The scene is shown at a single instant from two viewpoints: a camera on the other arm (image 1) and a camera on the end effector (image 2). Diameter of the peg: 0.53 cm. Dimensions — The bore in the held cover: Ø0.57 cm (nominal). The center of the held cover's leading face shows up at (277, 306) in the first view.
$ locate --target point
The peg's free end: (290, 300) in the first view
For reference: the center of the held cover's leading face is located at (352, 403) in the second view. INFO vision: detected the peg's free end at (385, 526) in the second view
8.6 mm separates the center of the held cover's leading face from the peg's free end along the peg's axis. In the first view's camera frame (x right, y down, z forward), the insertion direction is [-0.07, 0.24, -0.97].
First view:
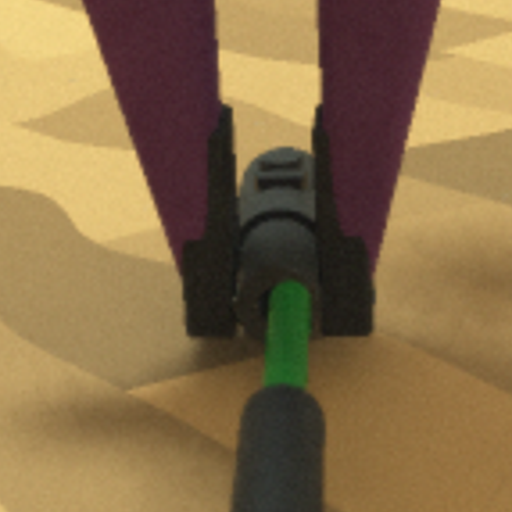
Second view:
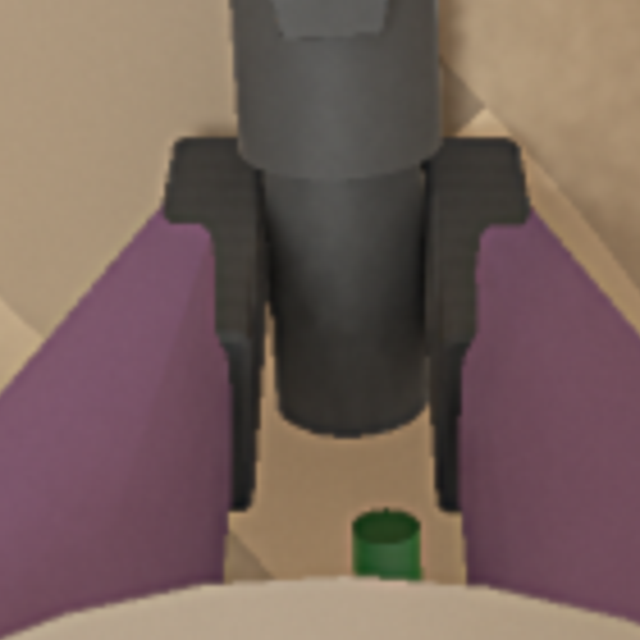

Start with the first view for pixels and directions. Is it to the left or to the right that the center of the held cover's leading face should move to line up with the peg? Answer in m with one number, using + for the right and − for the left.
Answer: 0.0017
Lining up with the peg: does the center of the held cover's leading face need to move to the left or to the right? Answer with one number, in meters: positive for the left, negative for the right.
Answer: -0.0017
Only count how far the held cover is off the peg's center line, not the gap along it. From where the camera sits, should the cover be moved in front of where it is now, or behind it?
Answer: in front
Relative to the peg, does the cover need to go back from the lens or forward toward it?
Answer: Forward toward the lens, 4.1 mm.
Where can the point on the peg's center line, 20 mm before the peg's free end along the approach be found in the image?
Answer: (293, 253)
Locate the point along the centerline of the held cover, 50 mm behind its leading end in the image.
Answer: (285, 201)
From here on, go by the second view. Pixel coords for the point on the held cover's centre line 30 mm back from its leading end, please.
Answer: (334, 32)
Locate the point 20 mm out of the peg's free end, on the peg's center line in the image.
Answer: (375, 287)
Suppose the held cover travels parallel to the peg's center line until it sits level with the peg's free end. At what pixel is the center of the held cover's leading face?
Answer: (357, 501)
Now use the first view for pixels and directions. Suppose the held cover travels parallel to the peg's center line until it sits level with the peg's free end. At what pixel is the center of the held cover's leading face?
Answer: (275, 327)
